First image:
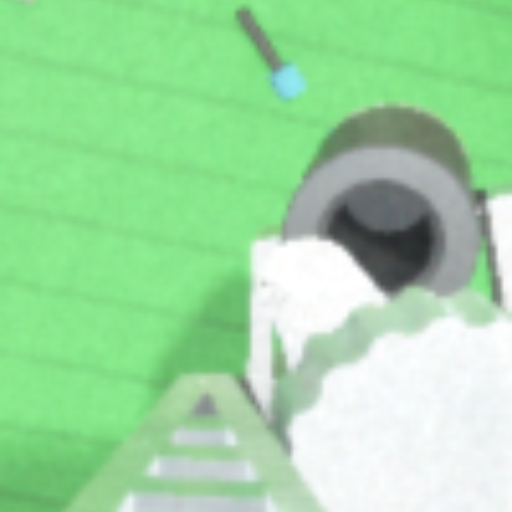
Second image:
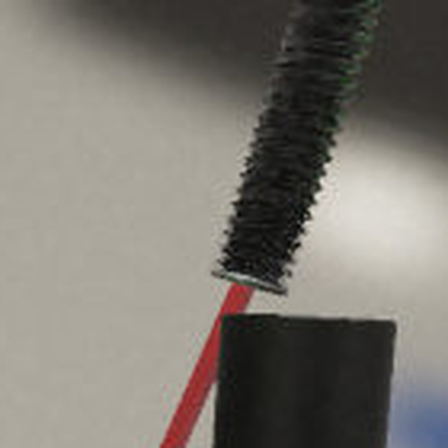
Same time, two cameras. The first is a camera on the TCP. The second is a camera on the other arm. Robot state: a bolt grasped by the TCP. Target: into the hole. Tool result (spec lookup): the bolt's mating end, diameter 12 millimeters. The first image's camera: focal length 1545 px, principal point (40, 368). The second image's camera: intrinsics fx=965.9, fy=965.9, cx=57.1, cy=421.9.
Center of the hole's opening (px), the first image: (379, 243)
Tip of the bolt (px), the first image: (306, 283)
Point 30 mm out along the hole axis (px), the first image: (369, 297)
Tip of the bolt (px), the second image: (247, 286)
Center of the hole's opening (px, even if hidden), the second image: (307, 317)
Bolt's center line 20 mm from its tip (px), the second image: (292, 146)
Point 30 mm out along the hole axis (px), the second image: (323, 105)
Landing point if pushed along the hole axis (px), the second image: (246, 313)
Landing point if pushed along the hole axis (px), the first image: (308, 276)

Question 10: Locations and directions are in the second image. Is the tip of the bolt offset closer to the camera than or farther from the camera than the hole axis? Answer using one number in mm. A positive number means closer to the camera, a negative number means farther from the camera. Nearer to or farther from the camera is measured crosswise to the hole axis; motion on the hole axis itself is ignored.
5

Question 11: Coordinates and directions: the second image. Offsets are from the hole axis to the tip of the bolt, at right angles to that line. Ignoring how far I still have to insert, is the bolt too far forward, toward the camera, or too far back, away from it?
It's too far forward.

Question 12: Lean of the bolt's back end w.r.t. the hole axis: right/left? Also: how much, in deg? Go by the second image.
14° right

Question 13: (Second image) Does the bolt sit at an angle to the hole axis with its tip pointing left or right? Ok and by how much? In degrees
14° left

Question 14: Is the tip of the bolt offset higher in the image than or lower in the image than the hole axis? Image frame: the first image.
Lower

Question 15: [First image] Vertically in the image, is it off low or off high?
Low
